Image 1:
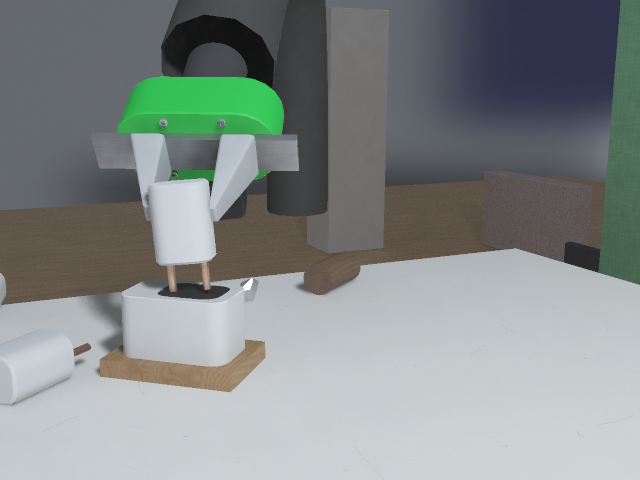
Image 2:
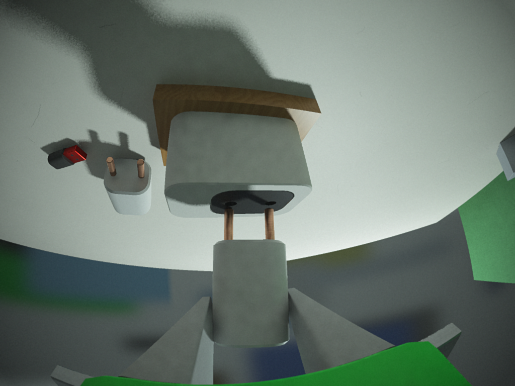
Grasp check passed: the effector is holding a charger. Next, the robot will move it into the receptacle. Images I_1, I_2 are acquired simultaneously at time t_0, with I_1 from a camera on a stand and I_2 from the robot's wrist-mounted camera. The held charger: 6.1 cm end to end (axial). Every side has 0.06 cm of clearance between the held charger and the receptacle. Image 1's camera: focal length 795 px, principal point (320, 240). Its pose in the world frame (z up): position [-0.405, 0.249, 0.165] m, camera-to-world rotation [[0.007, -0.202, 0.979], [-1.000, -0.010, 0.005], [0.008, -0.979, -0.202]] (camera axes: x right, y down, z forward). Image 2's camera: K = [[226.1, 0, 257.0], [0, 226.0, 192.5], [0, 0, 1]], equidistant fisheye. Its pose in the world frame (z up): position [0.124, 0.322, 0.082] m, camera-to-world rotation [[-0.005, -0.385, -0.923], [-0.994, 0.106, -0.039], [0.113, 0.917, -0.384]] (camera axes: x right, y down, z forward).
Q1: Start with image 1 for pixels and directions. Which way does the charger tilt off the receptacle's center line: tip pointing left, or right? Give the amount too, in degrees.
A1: 5 deg right
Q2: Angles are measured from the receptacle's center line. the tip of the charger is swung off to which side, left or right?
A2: right
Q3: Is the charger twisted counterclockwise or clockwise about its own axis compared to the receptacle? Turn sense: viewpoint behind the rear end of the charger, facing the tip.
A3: Counterclockwise
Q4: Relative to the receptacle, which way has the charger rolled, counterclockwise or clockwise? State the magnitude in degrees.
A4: 12 deg counterclockwise
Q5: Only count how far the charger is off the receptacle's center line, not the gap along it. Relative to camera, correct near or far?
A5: Far
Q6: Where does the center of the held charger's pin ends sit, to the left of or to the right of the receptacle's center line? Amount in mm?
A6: 2.0 mm left
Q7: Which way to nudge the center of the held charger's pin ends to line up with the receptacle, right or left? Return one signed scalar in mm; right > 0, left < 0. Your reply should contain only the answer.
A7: 2.0
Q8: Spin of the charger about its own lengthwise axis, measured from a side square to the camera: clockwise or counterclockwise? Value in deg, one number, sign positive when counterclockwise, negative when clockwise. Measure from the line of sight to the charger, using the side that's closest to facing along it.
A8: -14
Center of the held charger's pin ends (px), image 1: (190, 290)
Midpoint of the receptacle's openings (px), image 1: (193, 290)
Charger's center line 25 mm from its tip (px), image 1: (185, 246)
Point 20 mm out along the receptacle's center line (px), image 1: (193, 256)
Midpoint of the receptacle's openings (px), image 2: (251, 203)
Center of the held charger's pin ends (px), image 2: (248, 209)
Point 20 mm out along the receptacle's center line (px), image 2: (255, 246)
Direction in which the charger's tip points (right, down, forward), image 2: [-0.02, -0.91, 0.41]
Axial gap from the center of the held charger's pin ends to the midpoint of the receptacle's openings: 1.2 mm
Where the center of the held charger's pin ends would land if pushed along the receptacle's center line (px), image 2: (248, 206)
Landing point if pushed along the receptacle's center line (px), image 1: (190, 292)
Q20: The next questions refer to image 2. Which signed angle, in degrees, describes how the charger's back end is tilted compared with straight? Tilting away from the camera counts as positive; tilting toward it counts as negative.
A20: -2°
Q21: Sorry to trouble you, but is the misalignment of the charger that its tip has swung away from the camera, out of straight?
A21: Yes
